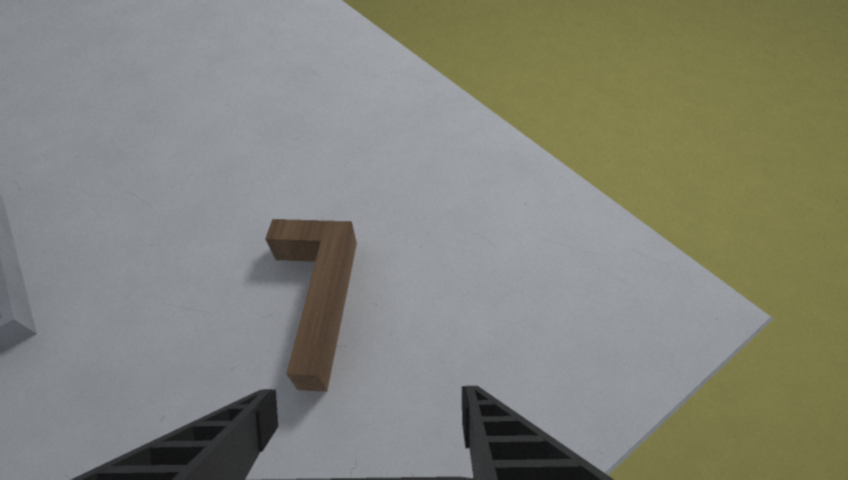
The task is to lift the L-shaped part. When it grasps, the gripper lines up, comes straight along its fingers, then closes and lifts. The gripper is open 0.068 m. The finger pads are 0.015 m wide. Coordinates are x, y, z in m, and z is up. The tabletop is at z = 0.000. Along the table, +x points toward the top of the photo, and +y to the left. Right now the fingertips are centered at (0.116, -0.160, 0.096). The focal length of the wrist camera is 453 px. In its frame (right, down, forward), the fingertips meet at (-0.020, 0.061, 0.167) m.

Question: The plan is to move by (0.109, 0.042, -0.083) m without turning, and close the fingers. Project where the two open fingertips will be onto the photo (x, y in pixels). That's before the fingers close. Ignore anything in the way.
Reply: (282, 283) and (385, 281)

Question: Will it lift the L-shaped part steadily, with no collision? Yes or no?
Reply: Yes

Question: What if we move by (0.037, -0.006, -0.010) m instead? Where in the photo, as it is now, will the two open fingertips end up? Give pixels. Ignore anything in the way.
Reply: (314, 329) and (470, 326)

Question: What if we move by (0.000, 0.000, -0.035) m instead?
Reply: (300, 434) and (458, 432)

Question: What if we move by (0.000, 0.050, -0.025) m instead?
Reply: (176, 429) and (339, 426)

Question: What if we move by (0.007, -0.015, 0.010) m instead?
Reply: (313, 378) and (502, 374)
